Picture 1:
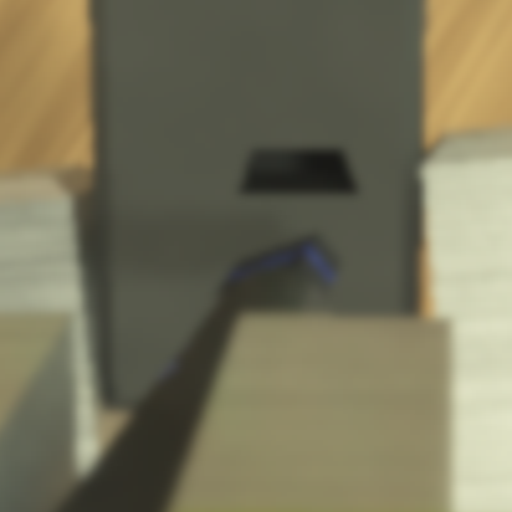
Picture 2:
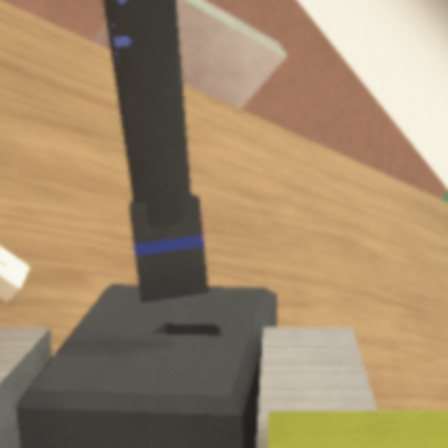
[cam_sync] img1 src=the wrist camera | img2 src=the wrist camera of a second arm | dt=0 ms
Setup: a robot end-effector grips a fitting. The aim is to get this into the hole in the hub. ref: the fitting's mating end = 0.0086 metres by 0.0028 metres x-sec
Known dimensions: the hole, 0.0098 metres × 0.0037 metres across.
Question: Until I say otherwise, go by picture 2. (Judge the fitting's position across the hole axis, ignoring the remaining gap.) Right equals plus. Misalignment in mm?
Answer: -1.8 mm
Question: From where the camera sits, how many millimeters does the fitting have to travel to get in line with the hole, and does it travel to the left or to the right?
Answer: 1.8 mm, to the right
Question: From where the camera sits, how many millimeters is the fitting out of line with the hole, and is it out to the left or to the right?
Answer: 1.8 mm, to the left
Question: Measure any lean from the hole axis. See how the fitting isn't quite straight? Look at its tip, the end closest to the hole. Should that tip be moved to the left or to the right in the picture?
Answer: Left
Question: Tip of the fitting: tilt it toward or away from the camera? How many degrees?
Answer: Away, 2°
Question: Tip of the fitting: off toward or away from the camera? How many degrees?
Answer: Toward, 2°
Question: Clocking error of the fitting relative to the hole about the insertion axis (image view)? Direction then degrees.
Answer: CCW 21 deg
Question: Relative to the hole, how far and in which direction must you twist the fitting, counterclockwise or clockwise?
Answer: Twist it 21° clockwise.
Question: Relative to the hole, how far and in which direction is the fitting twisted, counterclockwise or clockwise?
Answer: It's twisted 21° counterclockwise.
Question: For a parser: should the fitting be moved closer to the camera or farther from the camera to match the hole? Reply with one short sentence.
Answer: It should be moved farther from the camera.
